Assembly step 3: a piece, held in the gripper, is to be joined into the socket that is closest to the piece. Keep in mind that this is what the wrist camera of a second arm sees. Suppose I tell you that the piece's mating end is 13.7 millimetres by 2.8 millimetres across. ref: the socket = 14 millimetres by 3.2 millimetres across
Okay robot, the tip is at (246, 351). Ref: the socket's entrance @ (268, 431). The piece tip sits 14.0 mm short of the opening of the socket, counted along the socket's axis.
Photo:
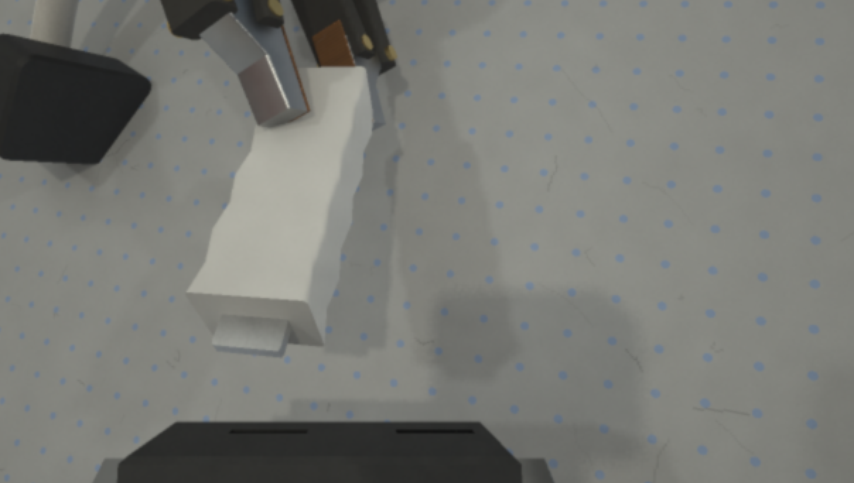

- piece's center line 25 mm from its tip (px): (280, 244)
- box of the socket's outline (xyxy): [227, 429, 308, 433]
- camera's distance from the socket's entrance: 11.2 cm
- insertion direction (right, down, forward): [0.00, 0.99, -0.15]
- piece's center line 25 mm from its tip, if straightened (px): (250, 218)
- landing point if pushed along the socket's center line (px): (244, 429)

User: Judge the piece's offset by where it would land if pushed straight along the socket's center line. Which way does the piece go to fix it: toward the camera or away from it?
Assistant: Toward the camera, 2.4 mm.

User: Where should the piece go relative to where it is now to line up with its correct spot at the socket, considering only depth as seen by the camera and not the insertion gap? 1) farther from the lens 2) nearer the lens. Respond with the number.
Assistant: 2

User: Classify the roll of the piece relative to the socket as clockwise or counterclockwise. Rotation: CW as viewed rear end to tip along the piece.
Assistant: clockwise

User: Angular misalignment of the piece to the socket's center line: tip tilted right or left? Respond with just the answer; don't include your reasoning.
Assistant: left

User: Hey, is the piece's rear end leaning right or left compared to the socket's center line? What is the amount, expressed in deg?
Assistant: 15° right

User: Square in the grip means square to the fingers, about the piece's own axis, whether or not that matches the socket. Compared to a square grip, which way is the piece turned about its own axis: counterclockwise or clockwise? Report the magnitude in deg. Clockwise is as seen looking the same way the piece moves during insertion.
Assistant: 26° counterclockwise

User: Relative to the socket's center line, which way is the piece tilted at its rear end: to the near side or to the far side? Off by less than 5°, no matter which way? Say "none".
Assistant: far side

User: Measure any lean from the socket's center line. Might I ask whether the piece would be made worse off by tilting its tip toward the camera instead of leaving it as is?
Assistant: Yes

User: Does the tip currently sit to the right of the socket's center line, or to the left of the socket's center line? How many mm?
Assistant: 4.3 mm left

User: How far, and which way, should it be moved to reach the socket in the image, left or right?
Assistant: 4.3 mm right

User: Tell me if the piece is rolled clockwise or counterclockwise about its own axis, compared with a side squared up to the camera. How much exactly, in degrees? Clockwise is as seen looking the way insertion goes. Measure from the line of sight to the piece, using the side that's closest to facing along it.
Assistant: 24° clockwise
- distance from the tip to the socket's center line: 4.9 mm
